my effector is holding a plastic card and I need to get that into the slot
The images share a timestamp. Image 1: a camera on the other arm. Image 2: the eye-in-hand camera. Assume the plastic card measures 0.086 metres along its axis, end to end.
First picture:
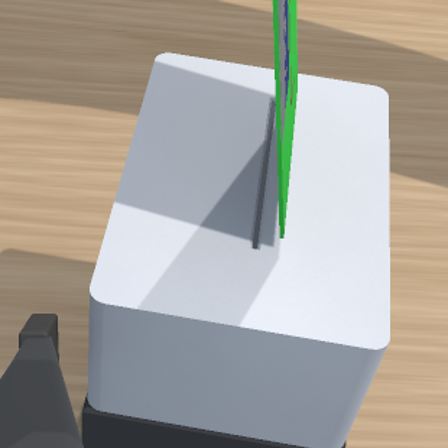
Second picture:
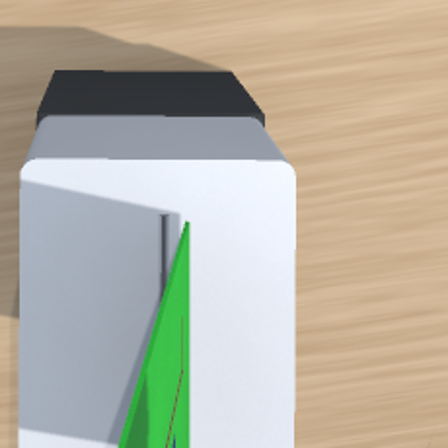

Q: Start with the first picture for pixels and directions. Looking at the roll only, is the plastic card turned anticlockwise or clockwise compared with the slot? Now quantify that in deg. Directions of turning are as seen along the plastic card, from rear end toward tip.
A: 0 deg

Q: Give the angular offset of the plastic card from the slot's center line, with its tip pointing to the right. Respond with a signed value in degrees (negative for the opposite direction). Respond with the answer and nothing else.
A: 12

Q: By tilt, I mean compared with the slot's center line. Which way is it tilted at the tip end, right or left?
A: right

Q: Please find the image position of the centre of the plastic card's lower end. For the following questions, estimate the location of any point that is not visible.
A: (289, 159)

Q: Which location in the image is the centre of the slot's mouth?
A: (265, 167)

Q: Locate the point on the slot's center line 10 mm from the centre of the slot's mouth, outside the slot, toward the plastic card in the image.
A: (272, 132)

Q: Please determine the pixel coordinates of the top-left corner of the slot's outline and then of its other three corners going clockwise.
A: (271, 101), (276, 102), (258, 244), (252, 243)

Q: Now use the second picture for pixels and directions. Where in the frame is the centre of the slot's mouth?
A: (163, 338)

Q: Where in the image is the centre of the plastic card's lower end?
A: (187, 343)

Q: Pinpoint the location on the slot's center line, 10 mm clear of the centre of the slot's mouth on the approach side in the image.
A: (166, 364)

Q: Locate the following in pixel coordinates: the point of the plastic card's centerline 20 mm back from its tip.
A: (176, 398)

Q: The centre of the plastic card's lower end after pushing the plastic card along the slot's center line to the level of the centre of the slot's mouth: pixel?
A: (186, 336)

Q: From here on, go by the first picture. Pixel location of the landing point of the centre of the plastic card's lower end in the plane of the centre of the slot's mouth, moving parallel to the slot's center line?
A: (286, 169)
